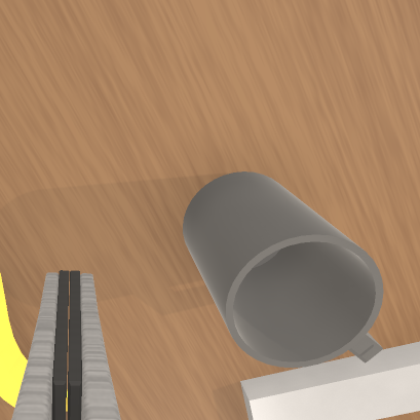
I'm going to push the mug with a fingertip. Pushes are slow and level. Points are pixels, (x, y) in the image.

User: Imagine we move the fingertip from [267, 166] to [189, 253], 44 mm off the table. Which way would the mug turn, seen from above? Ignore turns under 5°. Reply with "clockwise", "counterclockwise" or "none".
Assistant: counterclockwise
